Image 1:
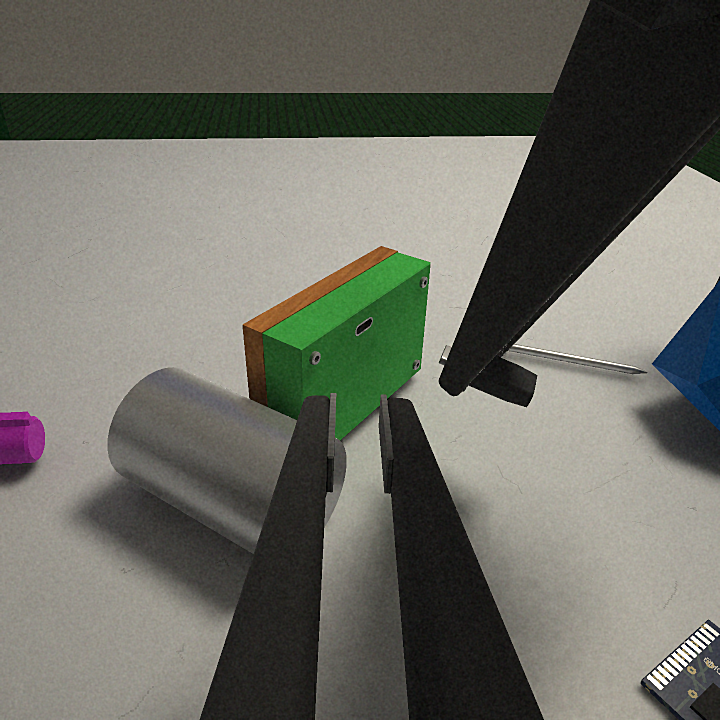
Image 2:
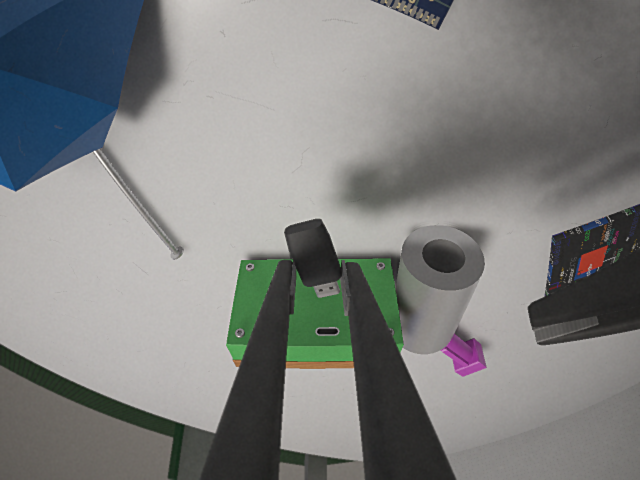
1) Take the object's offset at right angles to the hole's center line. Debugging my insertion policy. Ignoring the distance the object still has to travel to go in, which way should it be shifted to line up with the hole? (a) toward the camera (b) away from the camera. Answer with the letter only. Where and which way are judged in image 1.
b

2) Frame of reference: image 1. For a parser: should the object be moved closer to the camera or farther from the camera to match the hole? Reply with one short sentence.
It should be moved farther from the camera.

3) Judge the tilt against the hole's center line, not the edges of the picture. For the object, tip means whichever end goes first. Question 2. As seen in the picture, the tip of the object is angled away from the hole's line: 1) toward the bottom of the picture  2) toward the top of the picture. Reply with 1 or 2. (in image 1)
2

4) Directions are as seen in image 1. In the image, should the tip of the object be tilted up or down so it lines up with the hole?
down

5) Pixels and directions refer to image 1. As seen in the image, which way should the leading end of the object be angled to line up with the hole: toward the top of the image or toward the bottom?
bottom

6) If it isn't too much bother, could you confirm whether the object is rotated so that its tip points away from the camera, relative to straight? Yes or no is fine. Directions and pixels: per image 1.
No

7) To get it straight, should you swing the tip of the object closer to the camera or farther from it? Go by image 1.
farther

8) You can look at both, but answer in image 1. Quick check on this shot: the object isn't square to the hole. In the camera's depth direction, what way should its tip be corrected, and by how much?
Away from the camera, 21°
